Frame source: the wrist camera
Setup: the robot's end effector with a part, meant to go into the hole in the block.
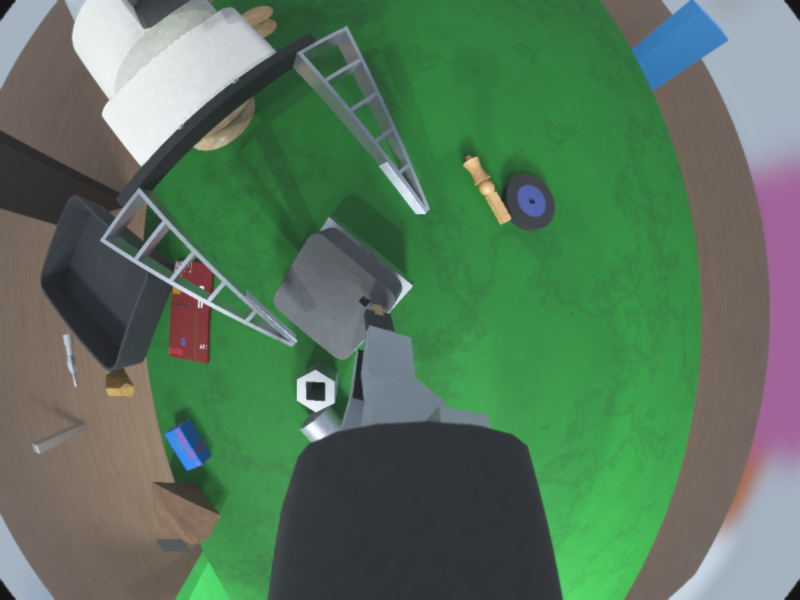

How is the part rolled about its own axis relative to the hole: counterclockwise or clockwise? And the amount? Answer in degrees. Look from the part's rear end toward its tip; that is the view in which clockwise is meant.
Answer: Hard to tell from this view: probably between 9 deg clockwise and 22 deg counterclockwise. I'd look again from closer, or from another side.

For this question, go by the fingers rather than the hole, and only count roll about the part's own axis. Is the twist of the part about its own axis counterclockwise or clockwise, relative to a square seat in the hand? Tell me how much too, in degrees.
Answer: Unclear from this view: probably between 4 deg clockwise and 27 deg counterclockwise. I'd look again from closer, or from another side.

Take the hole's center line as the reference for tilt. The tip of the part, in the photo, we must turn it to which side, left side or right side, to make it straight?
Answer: right

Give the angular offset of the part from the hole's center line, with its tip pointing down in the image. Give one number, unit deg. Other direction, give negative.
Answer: -16

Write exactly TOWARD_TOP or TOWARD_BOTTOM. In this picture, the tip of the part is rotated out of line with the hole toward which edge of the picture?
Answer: TOWARD_TOP

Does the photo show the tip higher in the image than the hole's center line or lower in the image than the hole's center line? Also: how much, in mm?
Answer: Lower, 2.5 mm

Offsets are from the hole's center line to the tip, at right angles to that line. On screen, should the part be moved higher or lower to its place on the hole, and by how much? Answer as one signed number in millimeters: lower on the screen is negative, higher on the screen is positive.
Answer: +2.5 mm

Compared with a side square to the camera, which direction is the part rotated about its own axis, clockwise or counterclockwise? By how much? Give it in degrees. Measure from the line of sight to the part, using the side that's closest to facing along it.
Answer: Unclear from this view: probably between 42 deg clockwise and 12 deg clockwise. I'd look again from closer, or from another side.

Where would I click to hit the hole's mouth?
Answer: (364, 301)

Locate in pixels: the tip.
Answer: (375, 307)

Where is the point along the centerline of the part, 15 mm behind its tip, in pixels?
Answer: (379, 325)

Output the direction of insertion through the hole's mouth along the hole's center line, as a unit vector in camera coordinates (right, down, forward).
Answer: [0.20, -0.37, 0.91]

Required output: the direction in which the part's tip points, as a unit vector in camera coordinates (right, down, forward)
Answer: [-0.18, -0.62, 0.77]

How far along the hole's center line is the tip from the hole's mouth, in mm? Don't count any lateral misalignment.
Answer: 2.0 mm

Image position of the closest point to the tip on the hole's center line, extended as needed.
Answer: (363, 302)

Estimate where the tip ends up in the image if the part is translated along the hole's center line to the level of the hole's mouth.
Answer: (376, 306)
